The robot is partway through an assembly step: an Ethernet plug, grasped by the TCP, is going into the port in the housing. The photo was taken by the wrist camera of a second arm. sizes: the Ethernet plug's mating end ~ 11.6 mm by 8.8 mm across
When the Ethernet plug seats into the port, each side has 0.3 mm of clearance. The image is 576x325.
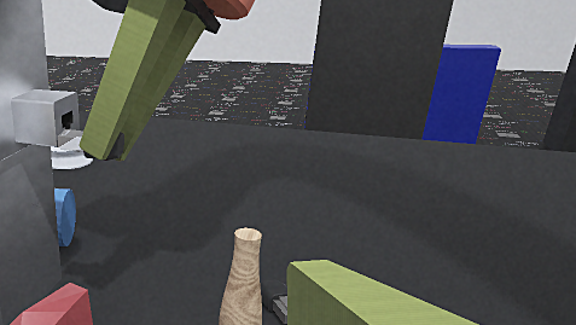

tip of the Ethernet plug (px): [61, 138]
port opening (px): [67, 119]
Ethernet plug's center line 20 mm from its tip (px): [97, 142]
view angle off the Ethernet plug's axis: 69°
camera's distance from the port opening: 27.4 cm
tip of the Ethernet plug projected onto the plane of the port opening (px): [54, 137]
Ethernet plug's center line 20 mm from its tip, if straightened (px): [95, 142]
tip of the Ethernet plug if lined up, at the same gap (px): [74, 120]

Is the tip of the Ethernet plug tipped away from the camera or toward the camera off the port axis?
toward

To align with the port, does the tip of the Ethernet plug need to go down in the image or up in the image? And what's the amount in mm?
10.4 mm up

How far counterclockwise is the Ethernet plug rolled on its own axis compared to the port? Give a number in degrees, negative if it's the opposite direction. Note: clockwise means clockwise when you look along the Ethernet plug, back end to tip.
1

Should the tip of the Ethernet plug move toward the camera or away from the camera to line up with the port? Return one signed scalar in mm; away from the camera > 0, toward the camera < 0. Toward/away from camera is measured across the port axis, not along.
11.5

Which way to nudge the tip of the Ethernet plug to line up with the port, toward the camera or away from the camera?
away
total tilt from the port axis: 10°
